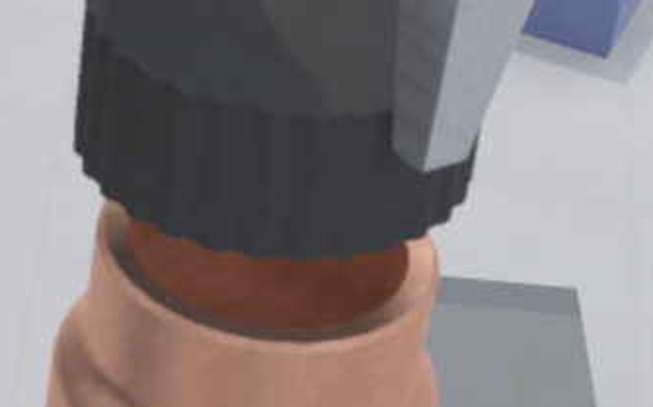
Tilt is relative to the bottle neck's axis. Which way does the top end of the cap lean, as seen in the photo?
Left
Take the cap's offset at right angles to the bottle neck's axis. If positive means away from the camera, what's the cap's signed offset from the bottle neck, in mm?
+5 mm
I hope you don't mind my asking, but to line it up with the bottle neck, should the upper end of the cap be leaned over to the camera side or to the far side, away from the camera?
Camera side
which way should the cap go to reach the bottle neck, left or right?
right
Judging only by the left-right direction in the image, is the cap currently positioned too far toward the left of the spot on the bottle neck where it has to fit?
Yes
